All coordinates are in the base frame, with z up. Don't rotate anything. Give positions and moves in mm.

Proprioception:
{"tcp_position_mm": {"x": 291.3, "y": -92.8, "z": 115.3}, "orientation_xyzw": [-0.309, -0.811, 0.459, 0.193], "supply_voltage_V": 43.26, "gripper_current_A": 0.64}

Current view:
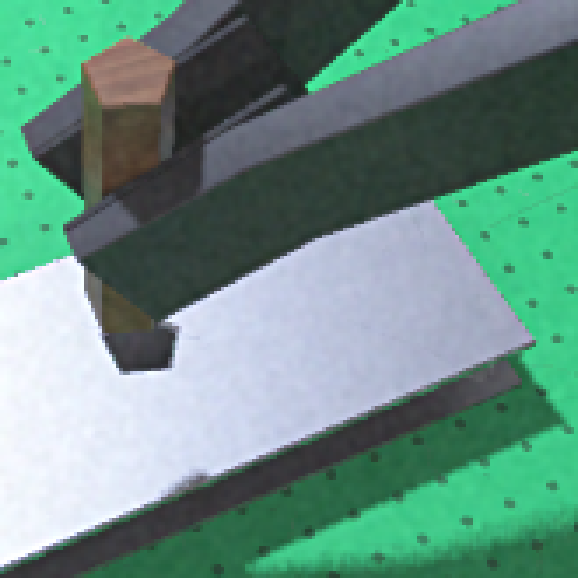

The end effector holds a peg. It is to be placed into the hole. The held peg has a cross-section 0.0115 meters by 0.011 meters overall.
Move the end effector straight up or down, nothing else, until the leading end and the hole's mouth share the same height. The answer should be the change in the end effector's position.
{"x": 0.0, "y": 0.0, "z": -29.6}
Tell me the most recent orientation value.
[-0.309, -0.811, 0.459, 0.193]
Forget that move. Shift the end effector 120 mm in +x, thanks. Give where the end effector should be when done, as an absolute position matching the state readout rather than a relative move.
{"x": 411.3, "y": -92.8, "z": 115.3}
